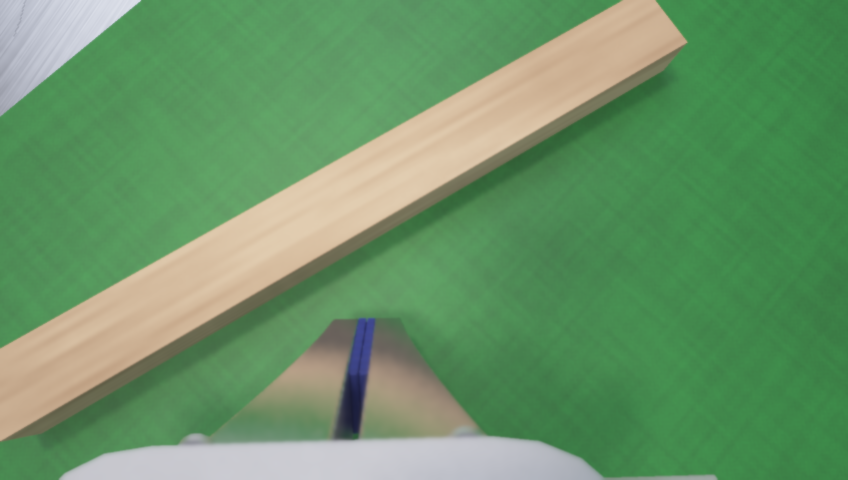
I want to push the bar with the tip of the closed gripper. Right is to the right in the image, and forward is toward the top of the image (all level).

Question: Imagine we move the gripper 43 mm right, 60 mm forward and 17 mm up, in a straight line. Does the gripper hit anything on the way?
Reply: No
